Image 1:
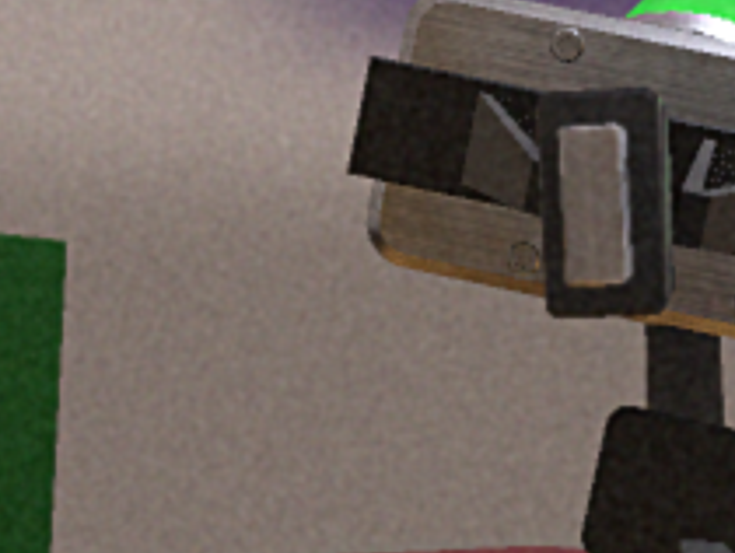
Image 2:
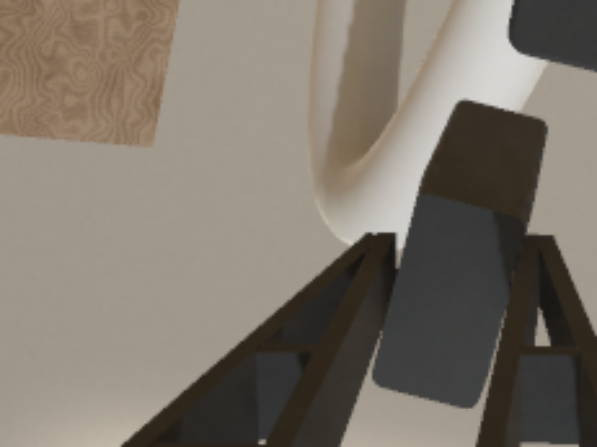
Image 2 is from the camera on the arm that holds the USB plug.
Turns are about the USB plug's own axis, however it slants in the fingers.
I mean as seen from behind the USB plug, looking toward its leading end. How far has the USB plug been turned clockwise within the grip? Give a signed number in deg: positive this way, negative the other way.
+14.5
